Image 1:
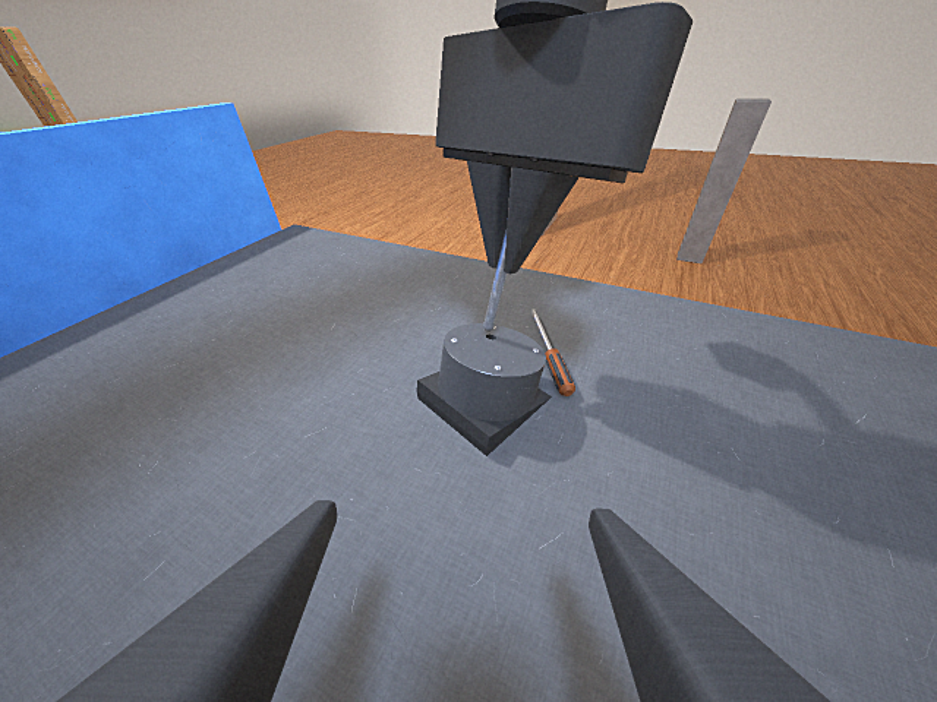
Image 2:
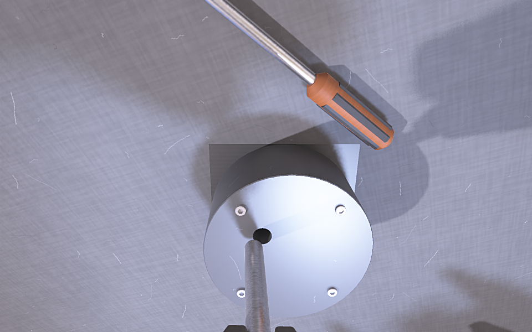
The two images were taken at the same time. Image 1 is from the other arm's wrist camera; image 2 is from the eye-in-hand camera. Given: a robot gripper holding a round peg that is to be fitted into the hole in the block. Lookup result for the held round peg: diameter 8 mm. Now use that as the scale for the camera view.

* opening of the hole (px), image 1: (491, 337)
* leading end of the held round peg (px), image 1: (487, 330)
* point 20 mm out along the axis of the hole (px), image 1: (495, 314)
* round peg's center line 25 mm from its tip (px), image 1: (494, 301)
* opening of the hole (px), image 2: (262, 236)
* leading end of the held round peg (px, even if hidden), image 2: (253, 243)
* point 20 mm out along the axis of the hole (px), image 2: (263, 264)
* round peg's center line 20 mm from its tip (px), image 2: (254, 273)
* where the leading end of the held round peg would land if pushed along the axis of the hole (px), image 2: (253, 238)
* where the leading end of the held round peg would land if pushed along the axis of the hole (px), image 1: (486, 335)
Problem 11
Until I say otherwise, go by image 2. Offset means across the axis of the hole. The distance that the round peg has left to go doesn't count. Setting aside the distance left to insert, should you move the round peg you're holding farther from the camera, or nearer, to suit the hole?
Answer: Nearer
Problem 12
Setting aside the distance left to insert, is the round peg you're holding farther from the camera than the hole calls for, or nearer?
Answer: Farther
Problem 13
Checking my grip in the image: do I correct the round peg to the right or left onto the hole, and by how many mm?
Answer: Right, 4.0 mm
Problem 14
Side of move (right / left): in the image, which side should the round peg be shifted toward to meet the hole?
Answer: Right
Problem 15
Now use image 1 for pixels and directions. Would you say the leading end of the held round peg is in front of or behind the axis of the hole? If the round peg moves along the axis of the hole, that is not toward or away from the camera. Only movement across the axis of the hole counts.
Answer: behind
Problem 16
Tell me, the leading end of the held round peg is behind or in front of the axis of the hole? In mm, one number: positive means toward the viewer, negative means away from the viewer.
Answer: -1.5
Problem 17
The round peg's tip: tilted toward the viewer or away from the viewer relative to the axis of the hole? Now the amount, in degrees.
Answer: 1° away
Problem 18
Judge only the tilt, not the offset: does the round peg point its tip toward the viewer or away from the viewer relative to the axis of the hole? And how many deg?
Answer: 1° away
